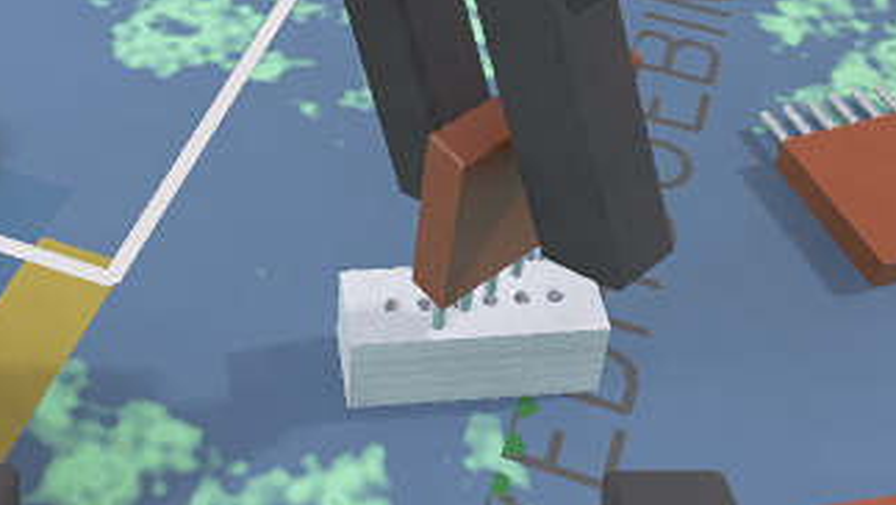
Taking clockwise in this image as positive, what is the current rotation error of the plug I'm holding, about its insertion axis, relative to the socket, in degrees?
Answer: -32°

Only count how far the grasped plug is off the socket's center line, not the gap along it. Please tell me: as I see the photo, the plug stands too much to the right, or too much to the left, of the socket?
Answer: Too much to the right

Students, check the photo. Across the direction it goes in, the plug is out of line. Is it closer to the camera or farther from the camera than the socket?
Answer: Closer

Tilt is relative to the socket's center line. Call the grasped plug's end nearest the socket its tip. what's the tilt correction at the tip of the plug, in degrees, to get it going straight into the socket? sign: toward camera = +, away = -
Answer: +5°
